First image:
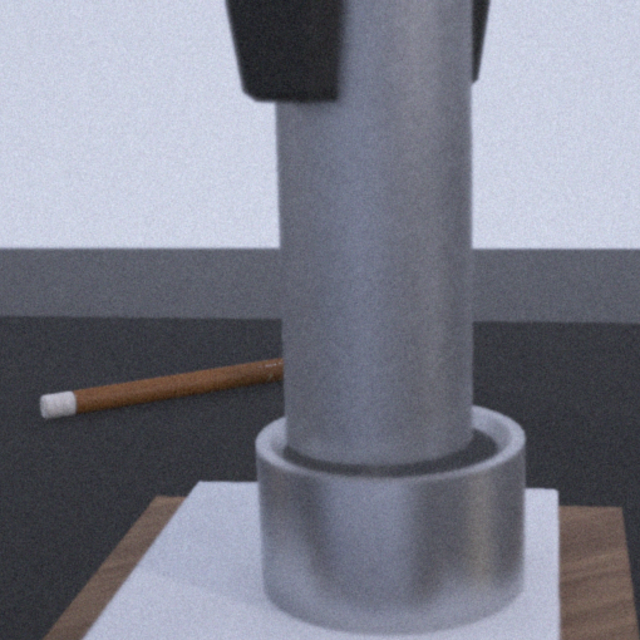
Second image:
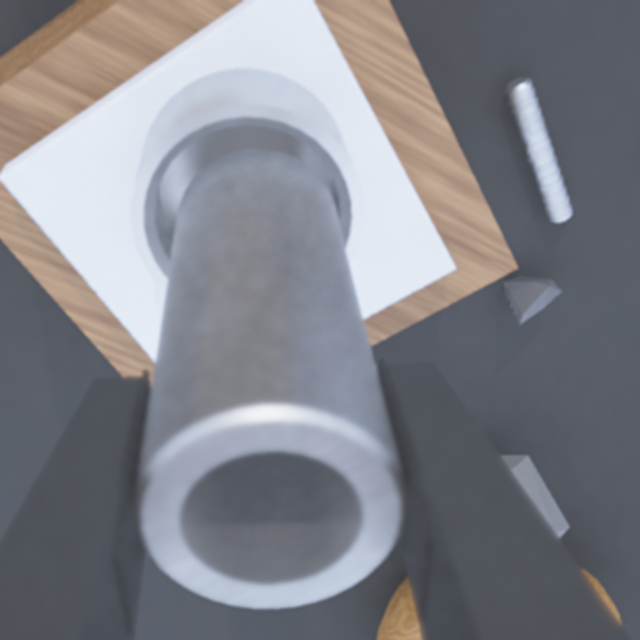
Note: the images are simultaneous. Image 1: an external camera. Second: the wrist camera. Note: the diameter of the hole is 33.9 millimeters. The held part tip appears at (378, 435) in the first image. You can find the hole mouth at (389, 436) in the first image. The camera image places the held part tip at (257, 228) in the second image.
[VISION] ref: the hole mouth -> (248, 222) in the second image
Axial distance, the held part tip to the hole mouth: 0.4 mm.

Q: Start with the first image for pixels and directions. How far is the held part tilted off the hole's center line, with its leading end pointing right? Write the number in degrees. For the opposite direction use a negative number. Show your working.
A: Leading end at (378, 435)
50 mm back along its center line: (373, 112)
If it were straight, that would be at (369, 112)
The difference has a component of 3.5 px right
At about 6.77 px/mm, that's 3.5 / 6.77 = 0.5 mm
Its back end leans asin(0.5 / 50) = 1° that way, so its leading end points left
Final answer: -1
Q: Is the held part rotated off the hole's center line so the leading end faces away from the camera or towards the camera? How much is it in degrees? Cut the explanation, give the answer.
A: 1 degree towards
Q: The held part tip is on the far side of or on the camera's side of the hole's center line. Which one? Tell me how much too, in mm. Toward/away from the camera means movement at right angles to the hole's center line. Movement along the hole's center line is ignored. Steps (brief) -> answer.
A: The first image: leading end at (378, 435), hole at (389, 436)
The second image: leading end at (257, 228), hole at (248, 222)
Let g be the gap along the axis, d the offset away from the first image's camera, and s the offset to the right in the first image
s ≈ -1.7 mm
In the first image it looks 0.2 mm out along the axis: 0.95 g + 0.31 d = 0.2
In the second image it looks 1.5 mm across the axis (right is positive): -0.81 d - 0.58 s = 1.5
Solving: g = 0.4 mm, d = -0.6 mm
Final answer: 0.6 mm to the camera's side
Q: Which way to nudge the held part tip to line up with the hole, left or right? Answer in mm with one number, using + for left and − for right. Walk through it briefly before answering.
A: Leading end at (378, 435), hole at (389, 436)
Gap along the axis ≈ 0.4 mm
Pushed straight in, it lands at (379, 438)
Its miss has a component of 10.8 px left
Scale that way ≈ 6.38 px/mm
Offset = 10.8 / 6.38 = 1.7 mm
Final answer: -1.7
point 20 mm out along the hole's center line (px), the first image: (386, 312)
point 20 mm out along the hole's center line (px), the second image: (252, 272)
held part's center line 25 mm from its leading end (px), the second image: (260, 293)
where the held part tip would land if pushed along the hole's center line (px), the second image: (257, 227)
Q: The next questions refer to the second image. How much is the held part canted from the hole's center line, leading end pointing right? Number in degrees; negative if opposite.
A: 1
